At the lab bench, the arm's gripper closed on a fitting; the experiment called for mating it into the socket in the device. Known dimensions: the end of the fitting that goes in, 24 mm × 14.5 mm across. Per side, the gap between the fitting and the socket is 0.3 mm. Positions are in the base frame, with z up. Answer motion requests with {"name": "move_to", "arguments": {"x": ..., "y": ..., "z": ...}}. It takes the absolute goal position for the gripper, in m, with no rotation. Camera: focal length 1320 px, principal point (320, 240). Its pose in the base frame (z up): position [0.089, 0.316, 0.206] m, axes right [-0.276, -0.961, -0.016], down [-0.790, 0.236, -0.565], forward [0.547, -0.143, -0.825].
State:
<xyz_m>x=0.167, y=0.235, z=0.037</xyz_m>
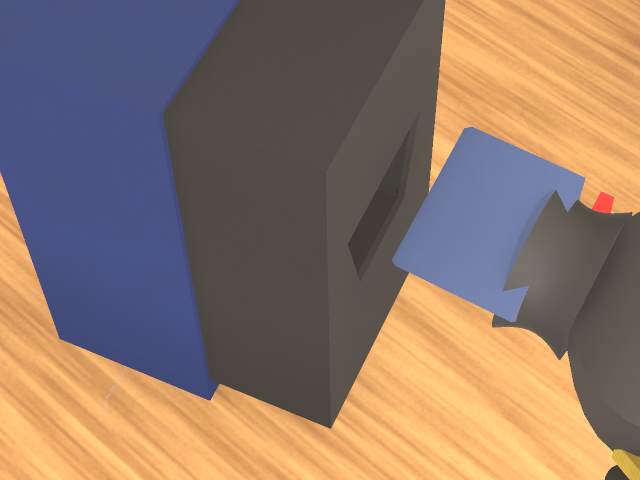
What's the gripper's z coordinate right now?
0.037 m

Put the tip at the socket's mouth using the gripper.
{"name": "move_to", "arguments": {"x": 0.169, "y": 0.242, "z": 0.037}}
